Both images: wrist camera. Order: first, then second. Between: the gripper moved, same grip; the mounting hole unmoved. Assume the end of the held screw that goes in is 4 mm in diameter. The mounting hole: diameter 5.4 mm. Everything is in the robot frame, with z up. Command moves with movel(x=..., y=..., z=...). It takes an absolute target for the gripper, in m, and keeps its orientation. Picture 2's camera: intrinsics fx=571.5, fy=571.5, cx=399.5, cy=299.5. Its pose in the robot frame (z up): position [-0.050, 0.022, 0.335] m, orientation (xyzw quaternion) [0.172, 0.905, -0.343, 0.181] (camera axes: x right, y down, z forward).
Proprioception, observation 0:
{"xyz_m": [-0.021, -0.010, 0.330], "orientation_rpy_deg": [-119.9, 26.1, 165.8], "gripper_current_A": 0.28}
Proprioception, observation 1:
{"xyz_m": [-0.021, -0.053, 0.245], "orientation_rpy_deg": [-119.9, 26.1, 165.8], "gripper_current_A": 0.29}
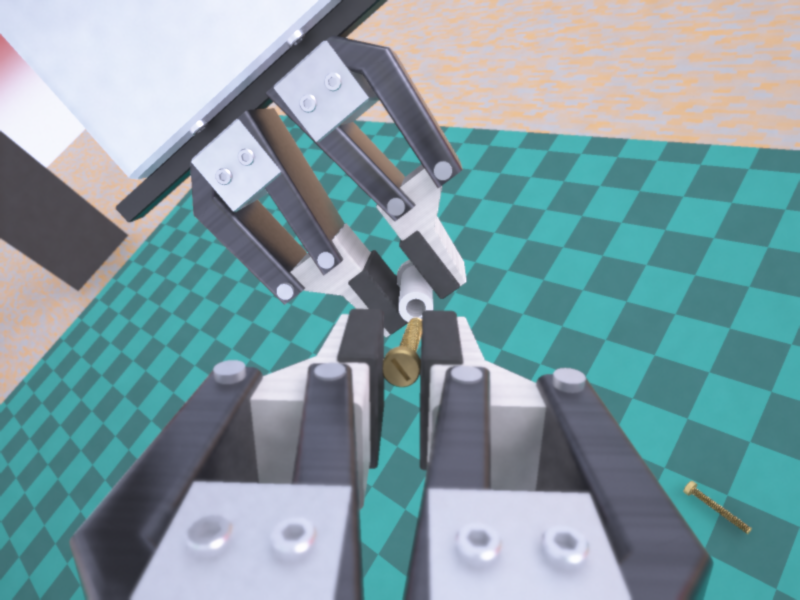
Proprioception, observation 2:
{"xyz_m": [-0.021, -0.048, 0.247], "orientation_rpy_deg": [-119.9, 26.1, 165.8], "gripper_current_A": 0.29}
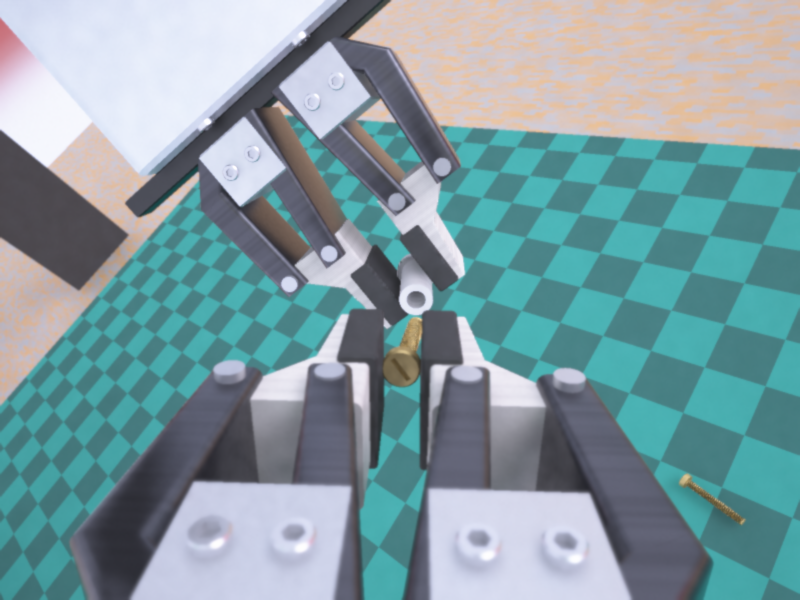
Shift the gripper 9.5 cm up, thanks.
movel(x=-0.021, y=-0.048, z=0.342)
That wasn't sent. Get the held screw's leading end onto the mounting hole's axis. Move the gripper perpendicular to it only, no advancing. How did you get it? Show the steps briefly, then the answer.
Now at [-0.021, -0.048, 0.247]
Move by [0.001, 0.000, -0.001]
x: -0.021 + 0.001 = -0.020
y: -0.048 + 0.000 = -0.048
z: 0.247 - 0.001 = 0.246
So: movel(x=-0.020, y=-0.048, z=0.246)
